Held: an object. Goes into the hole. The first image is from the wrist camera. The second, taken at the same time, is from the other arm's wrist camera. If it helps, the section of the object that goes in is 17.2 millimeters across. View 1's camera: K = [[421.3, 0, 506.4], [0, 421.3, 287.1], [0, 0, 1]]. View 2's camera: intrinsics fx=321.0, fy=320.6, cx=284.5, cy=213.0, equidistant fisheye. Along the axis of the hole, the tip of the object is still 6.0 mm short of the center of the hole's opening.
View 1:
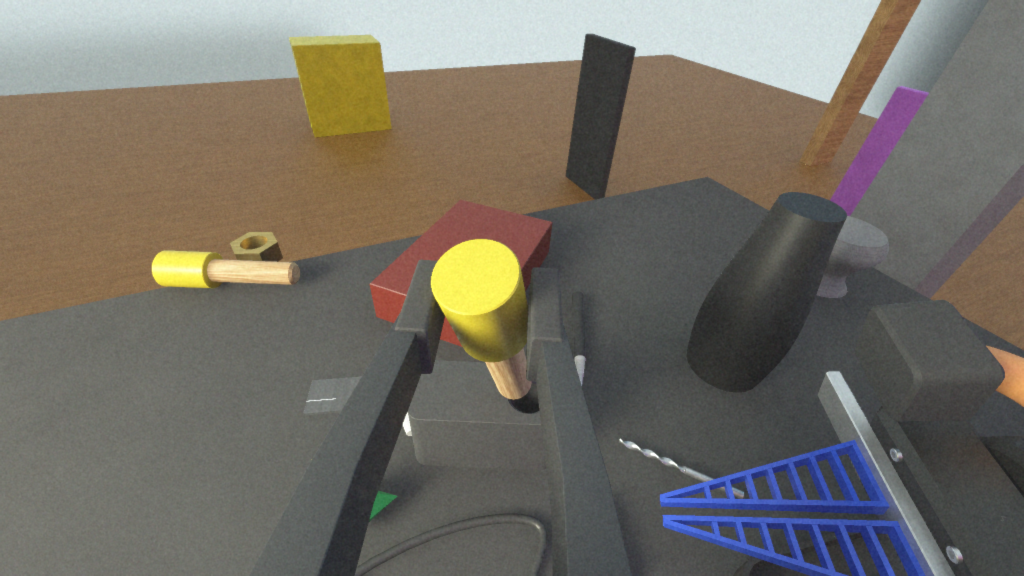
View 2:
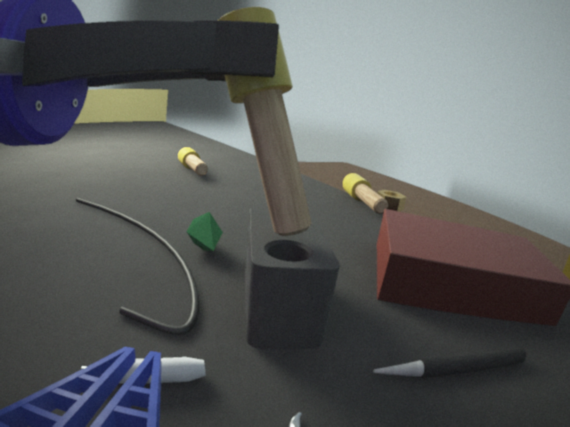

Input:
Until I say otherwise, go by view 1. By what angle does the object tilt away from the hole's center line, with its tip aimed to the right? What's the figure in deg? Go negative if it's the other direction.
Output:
8
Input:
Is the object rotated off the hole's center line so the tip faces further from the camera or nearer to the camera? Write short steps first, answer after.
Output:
Tip at (514, 383)
50 mm back along its center line: (499, 341)
If it were straight, that would be at (521, 309)
The difference has a component of 28.2 px nearer to the camera
At about 1.73 px/mm, that's 28.2 / 1.73 = 16.3 mm
Its tail end leans asin(16.3 / 50) = 19° that way, so its tip points further from the camera
Answer: further
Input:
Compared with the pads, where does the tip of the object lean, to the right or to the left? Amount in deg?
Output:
9° right
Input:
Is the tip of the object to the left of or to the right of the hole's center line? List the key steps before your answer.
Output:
Tip at (514, 383), hole at (528, 395)
Gap along the axis ≈ 6.0 mm
Pushed straight in, it lands at (513, 390)
Its miss has a component of 14.9 px to the left
Scale that way ≈ 1.98 px/mm
Offset = 14.9 / 1.98 = 7.5 mm
Answer: left
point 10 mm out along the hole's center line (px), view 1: (530, 383)
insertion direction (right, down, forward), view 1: [-0.04, 0.77, 0.64]
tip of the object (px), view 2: (293, 231)
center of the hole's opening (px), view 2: (288, 250)
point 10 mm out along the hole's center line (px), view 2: (291, 228)
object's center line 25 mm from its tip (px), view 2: (281, 176)
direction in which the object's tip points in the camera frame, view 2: [0.22, 0.96, 0.19]
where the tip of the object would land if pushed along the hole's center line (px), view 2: (292, 243)
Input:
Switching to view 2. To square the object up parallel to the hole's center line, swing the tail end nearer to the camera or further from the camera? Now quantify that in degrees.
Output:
7° nearer
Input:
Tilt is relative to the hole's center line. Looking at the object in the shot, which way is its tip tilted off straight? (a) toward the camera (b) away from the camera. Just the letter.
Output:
a
